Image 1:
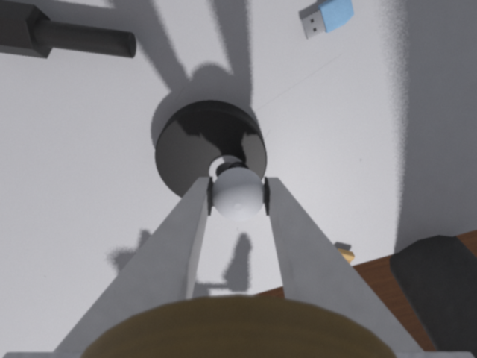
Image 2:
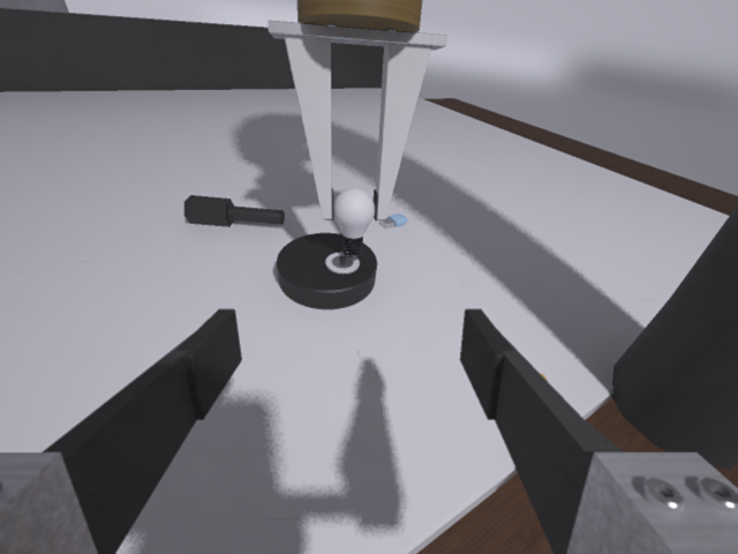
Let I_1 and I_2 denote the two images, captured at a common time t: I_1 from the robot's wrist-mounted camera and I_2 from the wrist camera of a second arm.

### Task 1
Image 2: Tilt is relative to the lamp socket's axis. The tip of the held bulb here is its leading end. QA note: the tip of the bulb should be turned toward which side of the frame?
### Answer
Left
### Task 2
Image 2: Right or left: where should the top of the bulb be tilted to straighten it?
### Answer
right
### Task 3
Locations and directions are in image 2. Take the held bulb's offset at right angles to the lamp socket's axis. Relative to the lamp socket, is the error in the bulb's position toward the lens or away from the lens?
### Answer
Away from the lens
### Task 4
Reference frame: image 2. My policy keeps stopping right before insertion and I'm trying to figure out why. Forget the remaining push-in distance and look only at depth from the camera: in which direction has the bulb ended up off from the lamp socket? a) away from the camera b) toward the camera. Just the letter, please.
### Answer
a
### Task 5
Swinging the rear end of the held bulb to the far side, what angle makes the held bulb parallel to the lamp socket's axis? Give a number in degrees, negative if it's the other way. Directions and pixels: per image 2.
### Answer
-10
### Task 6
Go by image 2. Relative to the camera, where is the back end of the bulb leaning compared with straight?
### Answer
Away from the camera
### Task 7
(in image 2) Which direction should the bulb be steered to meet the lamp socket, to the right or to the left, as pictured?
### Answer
It should be steered to the left.
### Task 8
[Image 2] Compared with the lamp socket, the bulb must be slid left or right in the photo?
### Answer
Left
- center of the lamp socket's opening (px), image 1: (227,172)
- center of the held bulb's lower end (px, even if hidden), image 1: (238,171)
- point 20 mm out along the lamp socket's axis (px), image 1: (226,187)
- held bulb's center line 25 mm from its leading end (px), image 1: (238,186)
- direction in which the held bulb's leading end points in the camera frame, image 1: [0.00, -0.39, 0.92]
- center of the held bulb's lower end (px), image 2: (352,253)
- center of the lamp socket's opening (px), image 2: (342,261)
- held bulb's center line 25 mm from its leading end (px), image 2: (353,224)
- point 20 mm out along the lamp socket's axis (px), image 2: (343,241)
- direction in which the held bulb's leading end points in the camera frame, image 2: [-0.05, 0.87, 0.48]
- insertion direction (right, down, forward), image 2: [-0.09, 0.78, 0.62]
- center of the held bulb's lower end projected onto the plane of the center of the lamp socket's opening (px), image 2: (352,258)
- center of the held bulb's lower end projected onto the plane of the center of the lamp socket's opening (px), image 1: (238,167)
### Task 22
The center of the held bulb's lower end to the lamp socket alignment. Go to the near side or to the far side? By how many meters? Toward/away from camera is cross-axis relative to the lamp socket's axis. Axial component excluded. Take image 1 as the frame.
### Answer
0.004 m to the far side
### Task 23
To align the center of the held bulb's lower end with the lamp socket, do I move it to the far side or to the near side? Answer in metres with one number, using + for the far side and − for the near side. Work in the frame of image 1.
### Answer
+0.004
